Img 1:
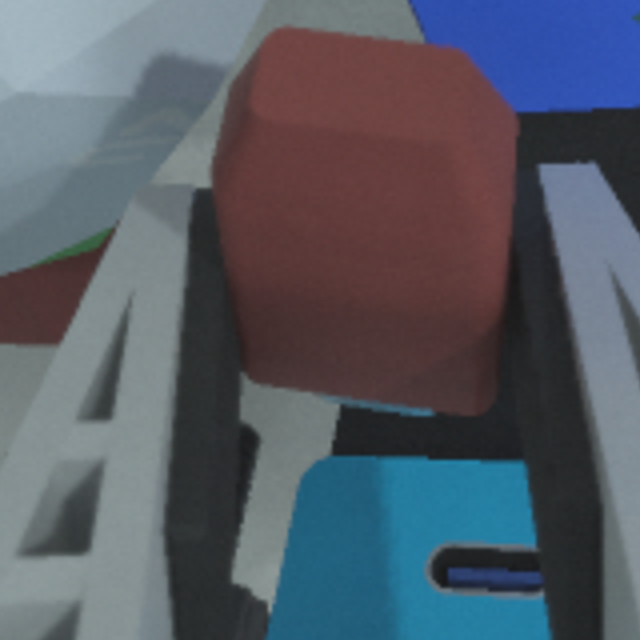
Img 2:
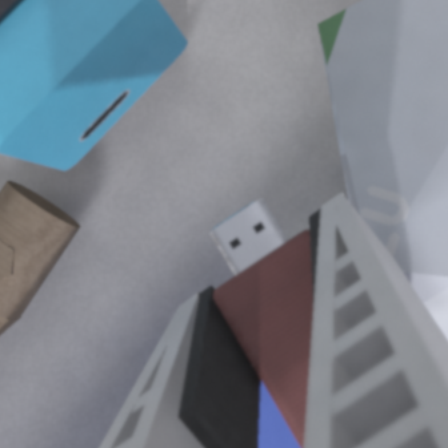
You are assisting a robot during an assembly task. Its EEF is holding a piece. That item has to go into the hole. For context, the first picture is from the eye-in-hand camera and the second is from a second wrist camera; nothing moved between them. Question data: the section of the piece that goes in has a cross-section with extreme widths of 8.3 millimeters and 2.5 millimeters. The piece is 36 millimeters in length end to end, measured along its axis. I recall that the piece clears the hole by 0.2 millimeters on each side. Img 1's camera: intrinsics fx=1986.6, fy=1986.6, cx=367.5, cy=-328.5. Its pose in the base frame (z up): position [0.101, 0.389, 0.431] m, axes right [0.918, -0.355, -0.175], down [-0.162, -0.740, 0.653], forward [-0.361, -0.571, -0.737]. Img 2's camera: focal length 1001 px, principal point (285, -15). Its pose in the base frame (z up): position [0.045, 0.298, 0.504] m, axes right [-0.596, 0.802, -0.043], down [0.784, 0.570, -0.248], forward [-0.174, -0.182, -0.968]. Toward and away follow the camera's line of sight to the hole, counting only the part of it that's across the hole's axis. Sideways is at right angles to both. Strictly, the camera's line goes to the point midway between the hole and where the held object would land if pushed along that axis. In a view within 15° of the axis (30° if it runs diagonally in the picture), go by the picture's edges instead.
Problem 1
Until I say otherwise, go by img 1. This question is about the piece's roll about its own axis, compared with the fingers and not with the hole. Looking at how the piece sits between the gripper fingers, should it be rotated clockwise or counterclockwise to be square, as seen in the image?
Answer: Counterclockwise

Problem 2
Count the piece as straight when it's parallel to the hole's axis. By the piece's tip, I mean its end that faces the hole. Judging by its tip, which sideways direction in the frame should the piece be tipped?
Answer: Right

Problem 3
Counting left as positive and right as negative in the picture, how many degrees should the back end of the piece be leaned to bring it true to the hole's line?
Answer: 9°

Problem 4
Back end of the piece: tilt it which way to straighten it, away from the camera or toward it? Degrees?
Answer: Away from the camera, 12°

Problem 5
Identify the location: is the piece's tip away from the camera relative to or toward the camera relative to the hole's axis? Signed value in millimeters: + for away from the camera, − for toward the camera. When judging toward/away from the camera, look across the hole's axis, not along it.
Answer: 1.7

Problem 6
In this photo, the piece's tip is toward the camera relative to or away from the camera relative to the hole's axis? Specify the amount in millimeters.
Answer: Away, 1.7 mm
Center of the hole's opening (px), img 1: (491, 570)
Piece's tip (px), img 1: (377, 391)
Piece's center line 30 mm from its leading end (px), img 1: (364, 141)
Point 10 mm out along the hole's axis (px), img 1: (458, 496)
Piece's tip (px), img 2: (235, 214)
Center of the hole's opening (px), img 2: (104, 115)
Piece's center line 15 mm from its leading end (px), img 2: (296, 315)
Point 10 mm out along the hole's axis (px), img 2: (157, 165)
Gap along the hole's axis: 22.0 mm
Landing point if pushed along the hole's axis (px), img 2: (118, 102)
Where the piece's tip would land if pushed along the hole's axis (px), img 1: (457, 562)

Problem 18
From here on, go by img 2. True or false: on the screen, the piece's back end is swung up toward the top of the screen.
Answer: False

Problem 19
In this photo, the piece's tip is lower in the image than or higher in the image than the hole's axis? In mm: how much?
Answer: Higher, 2.5 mm
